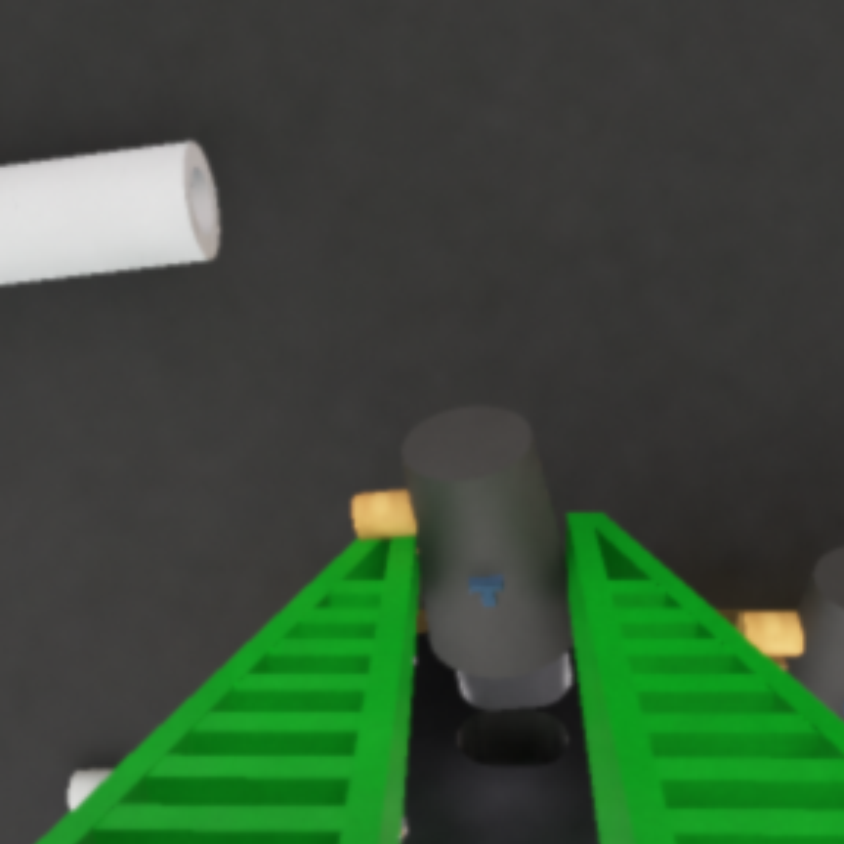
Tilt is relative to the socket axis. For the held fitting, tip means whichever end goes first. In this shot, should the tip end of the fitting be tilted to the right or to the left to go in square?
It should be tilted to the left.
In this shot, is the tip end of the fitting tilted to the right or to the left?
It's tilted to the right.
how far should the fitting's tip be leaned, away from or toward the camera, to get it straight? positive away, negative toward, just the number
-2°
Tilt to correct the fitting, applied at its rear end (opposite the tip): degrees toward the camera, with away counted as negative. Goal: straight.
-2°
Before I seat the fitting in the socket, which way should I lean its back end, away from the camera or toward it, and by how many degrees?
Away from the camera, by 2 degrees.
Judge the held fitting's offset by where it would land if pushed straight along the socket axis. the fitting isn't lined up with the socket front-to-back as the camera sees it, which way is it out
back, away from the camera
